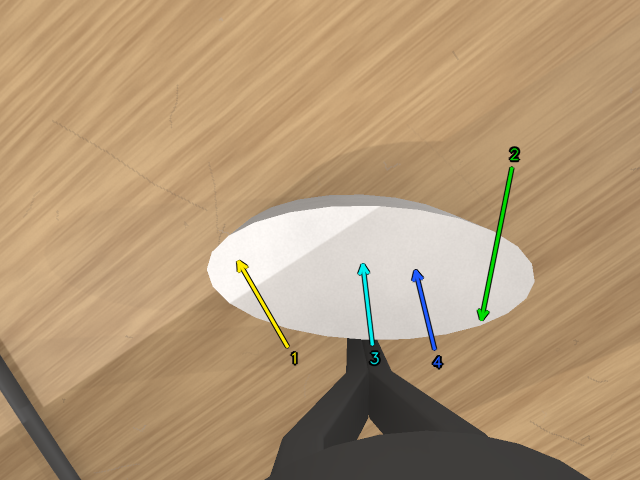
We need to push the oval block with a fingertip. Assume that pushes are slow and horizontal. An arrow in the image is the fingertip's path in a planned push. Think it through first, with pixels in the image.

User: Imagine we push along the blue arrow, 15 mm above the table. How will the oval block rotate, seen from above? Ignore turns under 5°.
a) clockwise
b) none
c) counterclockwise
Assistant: Center of mass: (364, 259)
Path: (434, 348) to (415, 271)
Looking along the push, its line passes 18 mm right of the center of mass.
Pushing on the right turns it counterclockwise.
Answer: c
